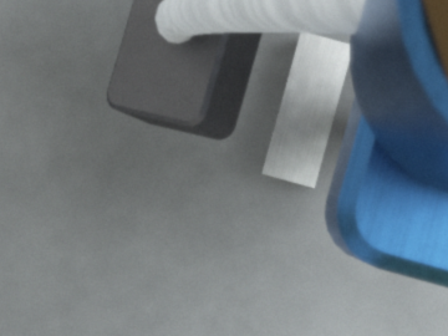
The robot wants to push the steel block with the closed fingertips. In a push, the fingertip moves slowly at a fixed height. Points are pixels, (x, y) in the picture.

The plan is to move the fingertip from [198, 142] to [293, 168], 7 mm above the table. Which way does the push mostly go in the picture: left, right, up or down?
right

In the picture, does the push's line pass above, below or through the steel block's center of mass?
Below it

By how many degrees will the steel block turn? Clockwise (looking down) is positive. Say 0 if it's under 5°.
-28
